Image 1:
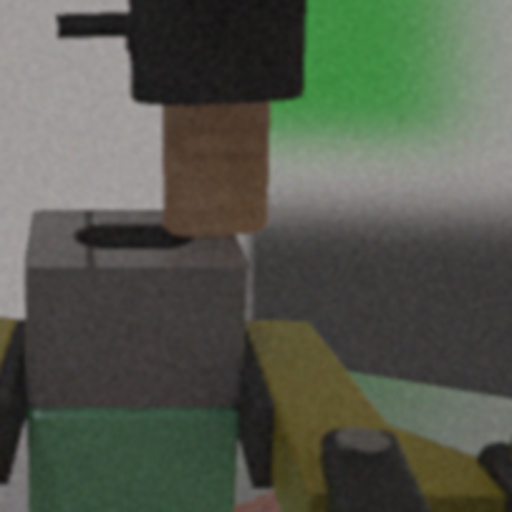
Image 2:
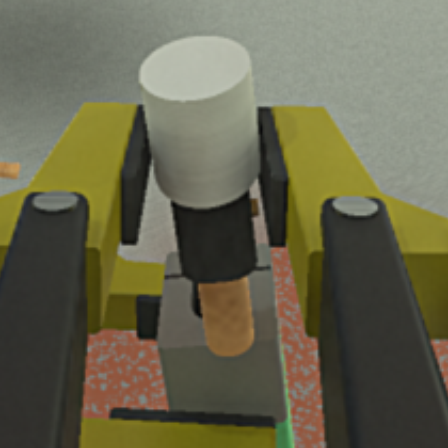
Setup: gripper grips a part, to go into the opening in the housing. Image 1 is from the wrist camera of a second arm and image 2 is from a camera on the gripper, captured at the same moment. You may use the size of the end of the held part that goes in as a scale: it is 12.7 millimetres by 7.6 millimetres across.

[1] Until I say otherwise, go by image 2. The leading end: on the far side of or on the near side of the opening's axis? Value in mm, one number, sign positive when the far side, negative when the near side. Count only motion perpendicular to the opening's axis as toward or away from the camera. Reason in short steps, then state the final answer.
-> Image 2: leading end at [229, 329], opening at [217, 291]
Image 1: leading end at [215, 225], opening at [132, 236]
Let g be the gap along the axis, d the offset away from image 2's camera, and s the offset to the right in image 2
s ≈ 1.1 mm
In image 2 it looks -5.9 mm out along the axis: 0.78 g + 0.63 d = -5.9
In image 1 it looks 9.9 mm across the axis (right is positive): -0.99 d - 0.16 s = 9.9
Solving: g = 0.7 mm, d = -10.2 mm
Final answer: -10.2
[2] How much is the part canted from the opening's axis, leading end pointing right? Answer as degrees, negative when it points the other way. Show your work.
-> Leading end at [229, 329]
30 mm back along its center line: [207, 162]
If it were straight, that would be at [206, 166]
The difference has a component of 2.1 px right
At about 6.69 px/mm, that's 2.1 / 6.69 = 0.3 mm
Its rear end leans asin(0.3 / 30) = 1° that way, so its leading end points left
Final answer: -1
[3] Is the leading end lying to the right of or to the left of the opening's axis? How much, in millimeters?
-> right, 1.1 mm
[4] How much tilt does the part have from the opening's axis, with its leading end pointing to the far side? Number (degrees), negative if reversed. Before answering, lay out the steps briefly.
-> If it were straight, the part would be seen about 49° from end-on
It's seen about 51° from end-on
Its rear end leans 51 - 49 = 2° to the far side, so its leading end points to the near side
Final answer: -2
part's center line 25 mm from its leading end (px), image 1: [216, 15]
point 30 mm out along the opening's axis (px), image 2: [194, 138]
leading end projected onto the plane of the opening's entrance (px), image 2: [230, 332]
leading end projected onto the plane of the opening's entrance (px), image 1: [215, 230]
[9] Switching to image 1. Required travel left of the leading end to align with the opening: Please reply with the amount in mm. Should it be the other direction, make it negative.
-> +9.8
